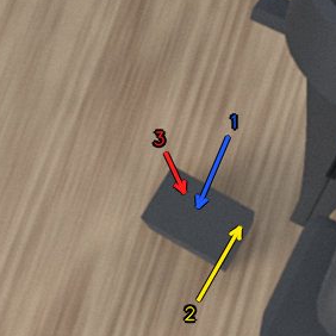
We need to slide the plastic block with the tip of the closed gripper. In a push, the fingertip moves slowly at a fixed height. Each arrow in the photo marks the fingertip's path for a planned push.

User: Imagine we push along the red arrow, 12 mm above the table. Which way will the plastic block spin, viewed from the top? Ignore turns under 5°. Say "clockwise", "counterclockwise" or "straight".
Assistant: straight

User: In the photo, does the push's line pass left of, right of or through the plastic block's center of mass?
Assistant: Through it

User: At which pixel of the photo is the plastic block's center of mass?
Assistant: (199, 221)
